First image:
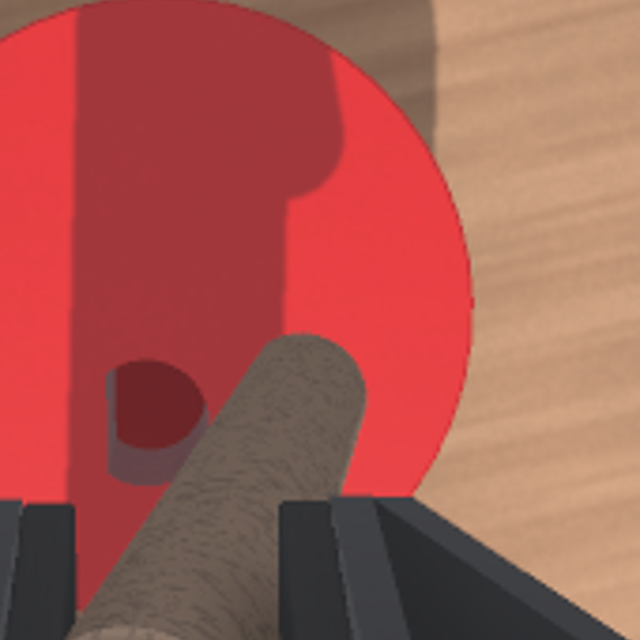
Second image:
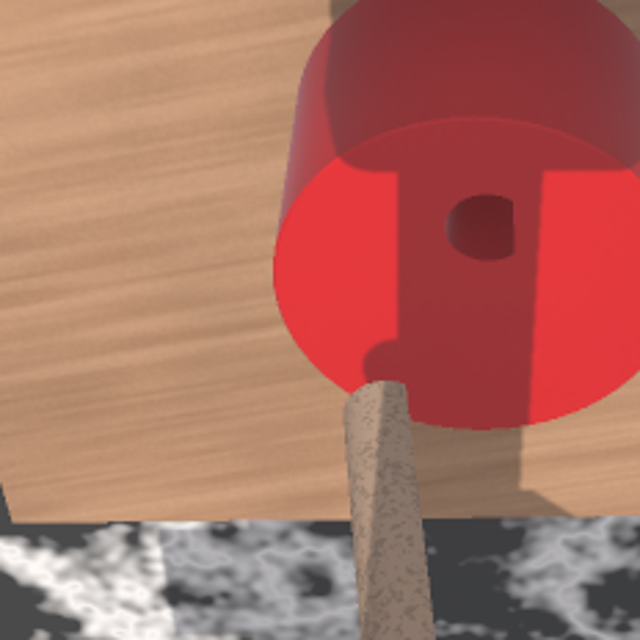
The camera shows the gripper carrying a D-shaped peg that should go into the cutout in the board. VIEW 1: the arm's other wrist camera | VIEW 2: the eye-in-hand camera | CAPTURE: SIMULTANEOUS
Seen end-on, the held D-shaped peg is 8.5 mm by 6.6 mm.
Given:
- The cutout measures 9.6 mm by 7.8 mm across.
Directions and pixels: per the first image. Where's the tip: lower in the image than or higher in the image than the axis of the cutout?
Higher
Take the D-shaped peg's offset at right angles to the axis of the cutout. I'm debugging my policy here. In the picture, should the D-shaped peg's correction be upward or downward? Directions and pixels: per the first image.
Downward
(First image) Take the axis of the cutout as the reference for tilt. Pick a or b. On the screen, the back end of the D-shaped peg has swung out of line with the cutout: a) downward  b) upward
a
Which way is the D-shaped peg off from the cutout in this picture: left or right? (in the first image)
right
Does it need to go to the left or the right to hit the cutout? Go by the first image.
left
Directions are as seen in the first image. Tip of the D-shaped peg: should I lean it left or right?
Left.
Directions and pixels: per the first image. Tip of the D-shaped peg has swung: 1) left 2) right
2
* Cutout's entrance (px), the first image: (146, 423)
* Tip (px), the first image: (302, 396)
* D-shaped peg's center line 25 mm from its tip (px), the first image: (271, 460)
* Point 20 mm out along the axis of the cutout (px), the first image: (142, 453)
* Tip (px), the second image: (383, 410)
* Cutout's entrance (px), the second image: (487, 228)
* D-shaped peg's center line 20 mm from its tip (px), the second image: (397, 545)
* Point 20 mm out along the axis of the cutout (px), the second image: (485, 346)
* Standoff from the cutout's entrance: 25.3 mm
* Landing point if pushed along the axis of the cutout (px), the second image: (394, 256)
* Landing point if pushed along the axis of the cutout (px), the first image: (286, 365)
